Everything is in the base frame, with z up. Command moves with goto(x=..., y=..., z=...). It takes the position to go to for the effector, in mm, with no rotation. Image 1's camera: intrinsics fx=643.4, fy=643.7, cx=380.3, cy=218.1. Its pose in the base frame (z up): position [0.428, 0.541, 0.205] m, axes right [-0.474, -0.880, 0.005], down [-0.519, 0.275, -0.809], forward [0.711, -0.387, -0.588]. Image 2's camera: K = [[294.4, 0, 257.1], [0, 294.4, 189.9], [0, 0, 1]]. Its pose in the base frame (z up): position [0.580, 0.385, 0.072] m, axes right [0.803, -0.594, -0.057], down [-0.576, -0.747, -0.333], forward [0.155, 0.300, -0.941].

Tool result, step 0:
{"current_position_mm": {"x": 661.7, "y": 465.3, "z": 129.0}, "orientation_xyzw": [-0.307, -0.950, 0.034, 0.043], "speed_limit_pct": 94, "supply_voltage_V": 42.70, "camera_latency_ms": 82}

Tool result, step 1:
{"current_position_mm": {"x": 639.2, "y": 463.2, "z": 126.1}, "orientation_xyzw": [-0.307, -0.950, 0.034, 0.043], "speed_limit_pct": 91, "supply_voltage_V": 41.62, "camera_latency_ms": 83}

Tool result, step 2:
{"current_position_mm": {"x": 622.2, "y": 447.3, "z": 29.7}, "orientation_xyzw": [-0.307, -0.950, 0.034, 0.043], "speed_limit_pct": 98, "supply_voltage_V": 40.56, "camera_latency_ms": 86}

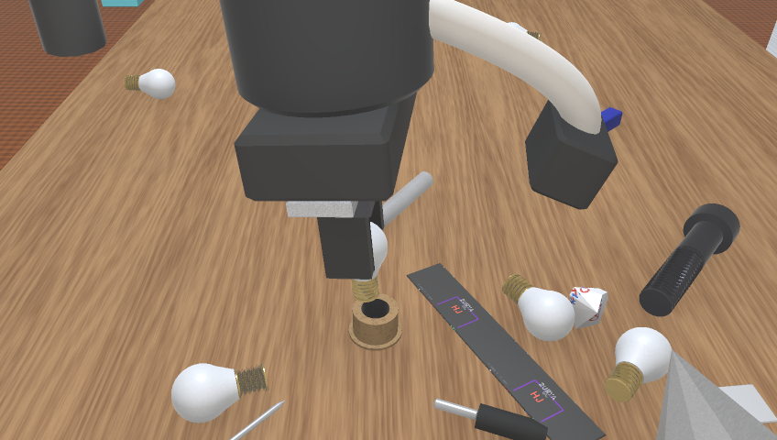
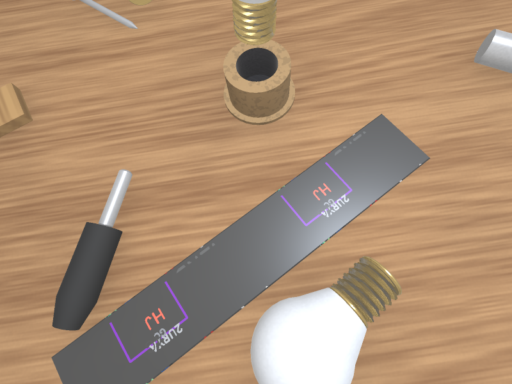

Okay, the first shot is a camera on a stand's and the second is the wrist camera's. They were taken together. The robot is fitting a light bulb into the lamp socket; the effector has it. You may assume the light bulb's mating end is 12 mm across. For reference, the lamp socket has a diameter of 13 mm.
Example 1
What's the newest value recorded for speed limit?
98%
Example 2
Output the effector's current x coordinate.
622.2 mm
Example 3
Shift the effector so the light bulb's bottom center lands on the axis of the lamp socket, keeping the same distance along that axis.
goto(x=619.9, y=443.9, z=29.7)
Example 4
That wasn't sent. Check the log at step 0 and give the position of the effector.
{"x": 661.7, "y": 465.3, "z": 129.0}
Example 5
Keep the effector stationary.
goto(x=622.2, y=447.3, z=29.7)
